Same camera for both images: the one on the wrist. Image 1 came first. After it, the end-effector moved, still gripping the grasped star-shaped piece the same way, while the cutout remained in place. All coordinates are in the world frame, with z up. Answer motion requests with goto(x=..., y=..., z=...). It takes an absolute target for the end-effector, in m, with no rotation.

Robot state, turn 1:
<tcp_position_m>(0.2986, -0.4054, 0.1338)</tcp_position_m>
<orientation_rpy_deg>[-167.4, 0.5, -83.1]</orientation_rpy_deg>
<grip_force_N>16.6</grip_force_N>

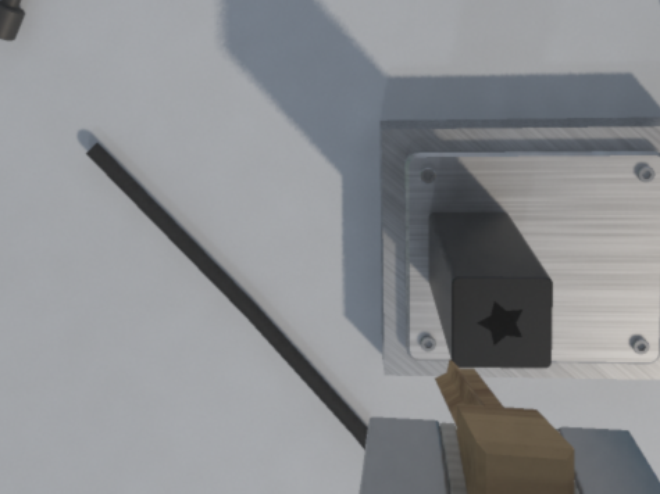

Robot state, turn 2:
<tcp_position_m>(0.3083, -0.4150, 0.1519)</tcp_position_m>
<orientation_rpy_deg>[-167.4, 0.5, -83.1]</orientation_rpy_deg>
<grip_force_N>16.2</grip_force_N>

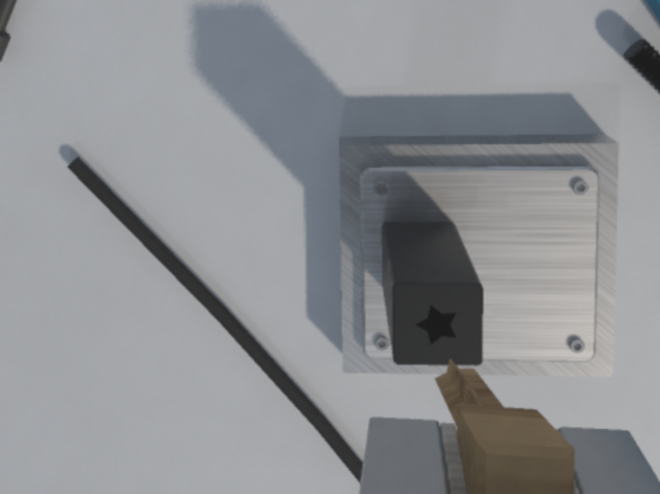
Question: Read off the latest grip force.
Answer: 16.2 N

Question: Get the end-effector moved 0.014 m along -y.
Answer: goto(x=0.3083, y=-0.4290, z=0.1519)

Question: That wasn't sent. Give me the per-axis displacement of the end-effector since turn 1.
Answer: (0.0097, -0.0096, 0.0181)
